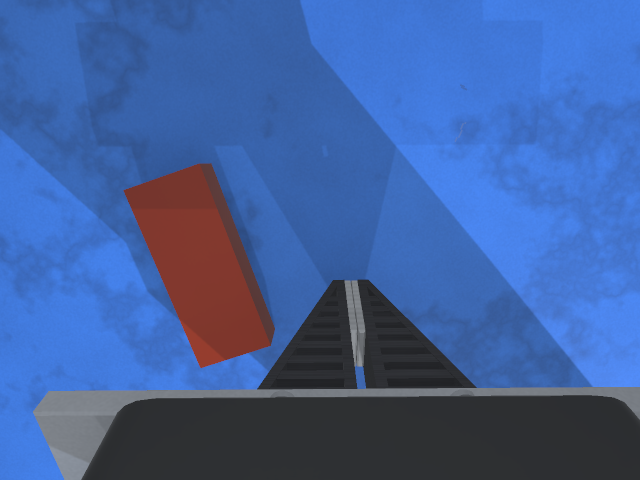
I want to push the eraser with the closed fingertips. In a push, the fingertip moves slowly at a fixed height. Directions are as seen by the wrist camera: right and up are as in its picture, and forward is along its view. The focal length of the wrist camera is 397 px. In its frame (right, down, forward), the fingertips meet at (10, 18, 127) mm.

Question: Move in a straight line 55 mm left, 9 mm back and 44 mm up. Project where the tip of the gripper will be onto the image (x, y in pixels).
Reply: (169, 153)

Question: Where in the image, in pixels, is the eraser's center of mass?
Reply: (205, 265)

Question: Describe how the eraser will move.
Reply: It slides, and turns counterclockwise by about 25° (seen from above).
